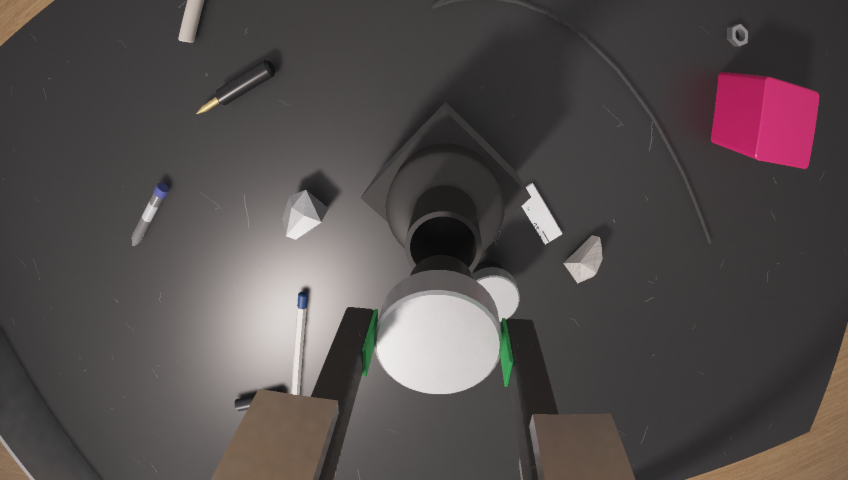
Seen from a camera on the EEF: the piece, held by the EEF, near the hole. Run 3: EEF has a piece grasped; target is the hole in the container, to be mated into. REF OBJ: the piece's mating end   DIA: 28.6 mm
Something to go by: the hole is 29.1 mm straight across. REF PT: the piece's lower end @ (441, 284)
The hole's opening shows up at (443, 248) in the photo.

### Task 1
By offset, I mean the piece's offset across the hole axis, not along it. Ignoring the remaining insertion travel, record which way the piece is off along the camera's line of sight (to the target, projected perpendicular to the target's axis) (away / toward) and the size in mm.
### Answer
Away, 6 mm

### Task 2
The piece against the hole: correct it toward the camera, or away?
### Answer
toward the camera
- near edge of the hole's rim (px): (444, 216)
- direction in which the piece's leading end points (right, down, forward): [0.06, -0.37, 0.93]
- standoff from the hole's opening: 22 mm
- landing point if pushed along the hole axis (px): (442, 260)
